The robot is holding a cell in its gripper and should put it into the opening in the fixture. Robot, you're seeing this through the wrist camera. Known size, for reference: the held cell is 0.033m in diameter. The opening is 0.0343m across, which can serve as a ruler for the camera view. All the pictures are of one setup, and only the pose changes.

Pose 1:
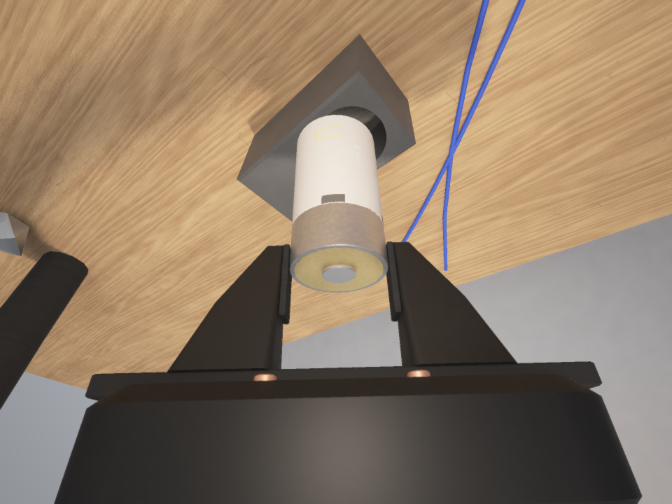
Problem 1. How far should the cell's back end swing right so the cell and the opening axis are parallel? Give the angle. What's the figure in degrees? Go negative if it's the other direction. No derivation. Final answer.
-5
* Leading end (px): (335, 147)
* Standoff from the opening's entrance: 23 mm

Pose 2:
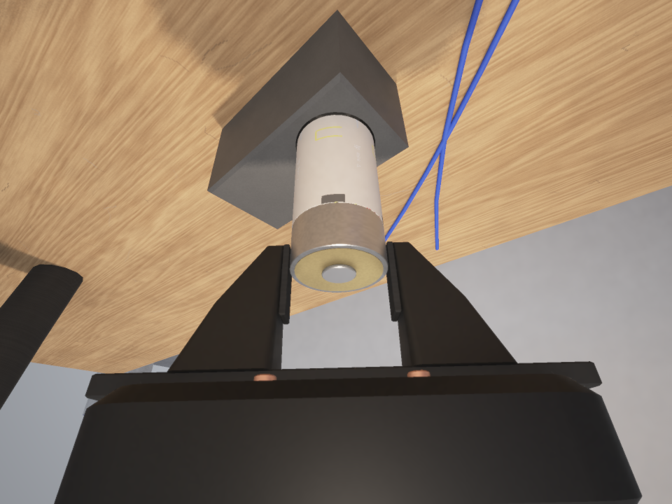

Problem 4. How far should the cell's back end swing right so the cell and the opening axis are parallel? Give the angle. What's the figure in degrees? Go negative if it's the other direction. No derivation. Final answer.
0
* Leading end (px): (335, 147)
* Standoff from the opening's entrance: 0 mm

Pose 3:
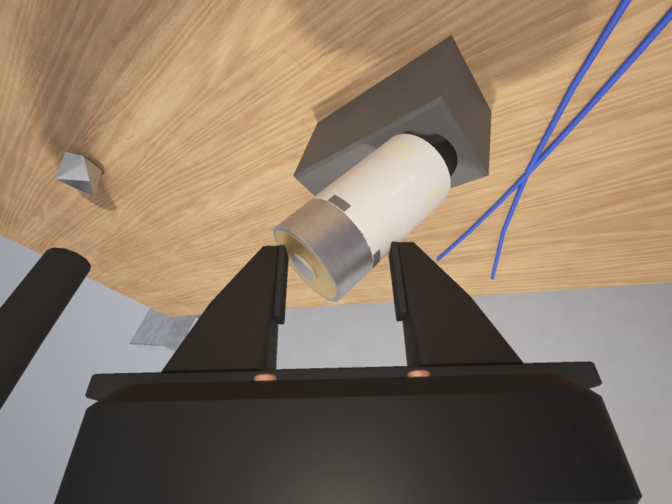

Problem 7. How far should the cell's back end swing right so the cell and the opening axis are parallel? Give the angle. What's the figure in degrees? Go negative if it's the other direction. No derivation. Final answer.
29
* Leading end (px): (415, 171)
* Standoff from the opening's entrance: 18 mm

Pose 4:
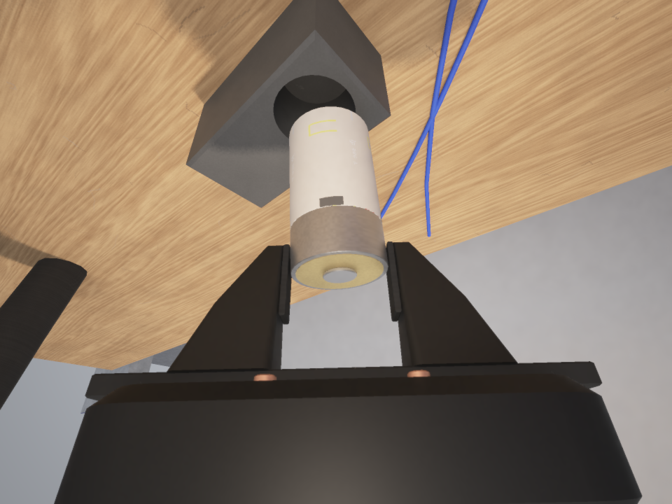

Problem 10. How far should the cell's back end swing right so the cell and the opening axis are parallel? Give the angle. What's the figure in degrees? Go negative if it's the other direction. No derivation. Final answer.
-3
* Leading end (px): (329, 138)
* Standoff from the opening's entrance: 9 mm

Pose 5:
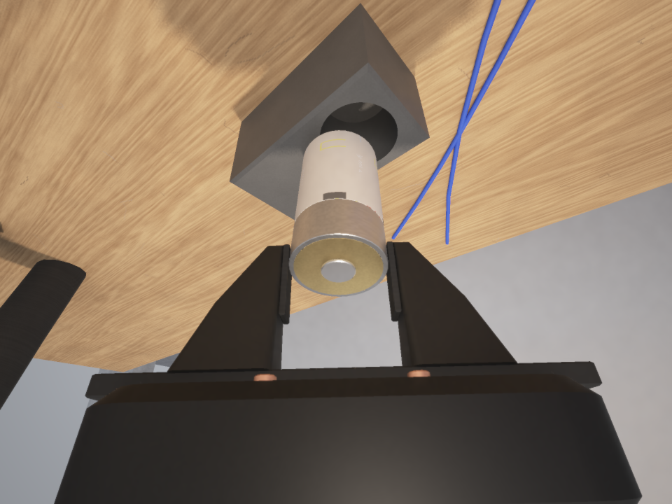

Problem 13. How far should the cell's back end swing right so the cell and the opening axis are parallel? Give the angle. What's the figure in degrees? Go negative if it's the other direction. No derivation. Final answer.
1
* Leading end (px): (339, 163)
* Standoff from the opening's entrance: 7 mm

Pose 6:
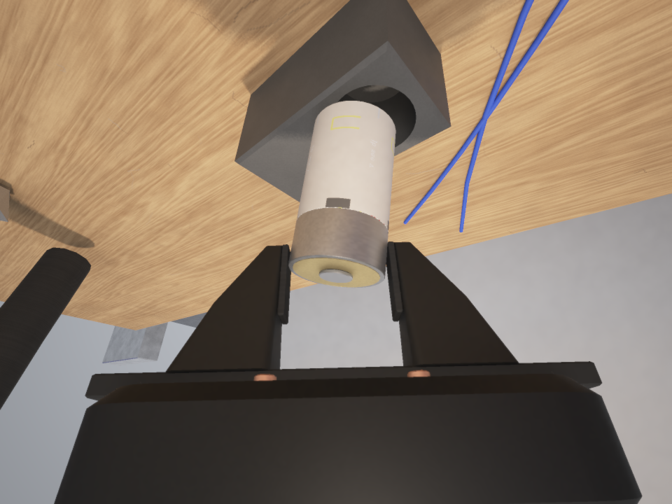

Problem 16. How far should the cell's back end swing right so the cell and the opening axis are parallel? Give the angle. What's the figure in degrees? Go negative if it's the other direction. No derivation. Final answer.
4
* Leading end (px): (354, 132)
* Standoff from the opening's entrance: 4 mm

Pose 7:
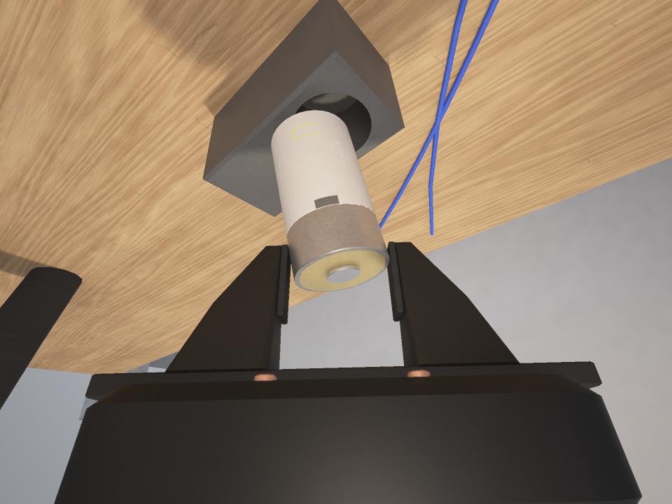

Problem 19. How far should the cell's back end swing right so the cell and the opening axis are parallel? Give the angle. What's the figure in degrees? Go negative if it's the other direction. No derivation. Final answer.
-9
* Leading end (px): (310, 143)
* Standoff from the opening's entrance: 7 mm

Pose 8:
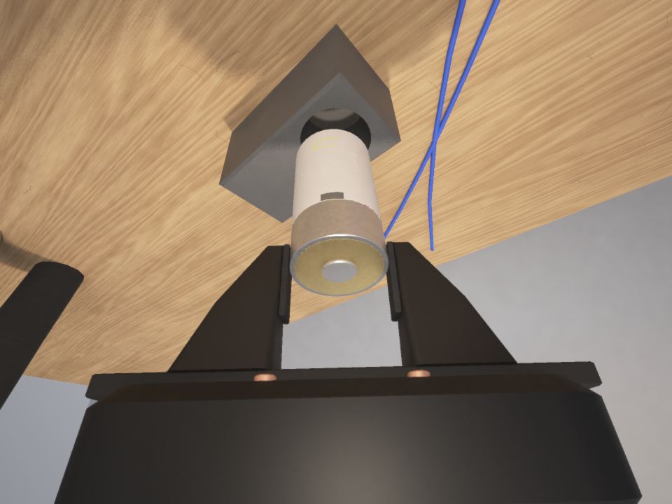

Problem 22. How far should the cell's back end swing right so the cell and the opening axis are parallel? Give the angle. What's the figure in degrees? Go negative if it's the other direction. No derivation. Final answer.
-1
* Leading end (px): (332, 162)
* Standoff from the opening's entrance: 18 mm
